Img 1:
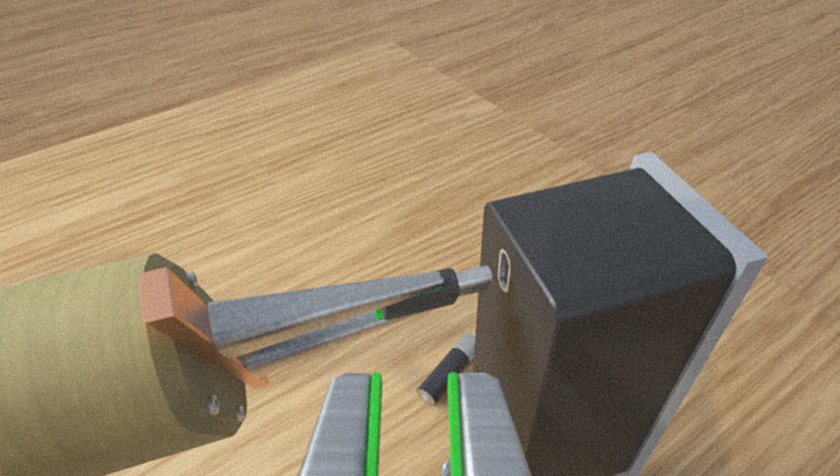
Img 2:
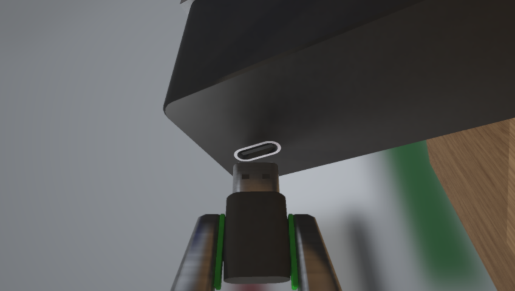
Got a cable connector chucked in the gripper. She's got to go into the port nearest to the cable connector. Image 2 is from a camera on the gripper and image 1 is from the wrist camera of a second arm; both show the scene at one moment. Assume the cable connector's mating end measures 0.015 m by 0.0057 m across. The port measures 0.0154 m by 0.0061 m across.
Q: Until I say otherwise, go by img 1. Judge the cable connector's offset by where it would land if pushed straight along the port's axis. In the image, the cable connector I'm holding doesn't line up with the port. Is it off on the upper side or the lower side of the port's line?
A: lower
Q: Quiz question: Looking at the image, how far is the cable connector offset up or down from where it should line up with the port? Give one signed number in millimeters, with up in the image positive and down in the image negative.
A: -0.8 mm
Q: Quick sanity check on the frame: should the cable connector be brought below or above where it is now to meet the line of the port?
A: Above
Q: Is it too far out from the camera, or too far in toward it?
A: Too far in toward the camera, 0.7 mm.
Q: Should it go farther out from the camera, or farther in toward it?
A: Farther out from the camera, 0.7 mm.
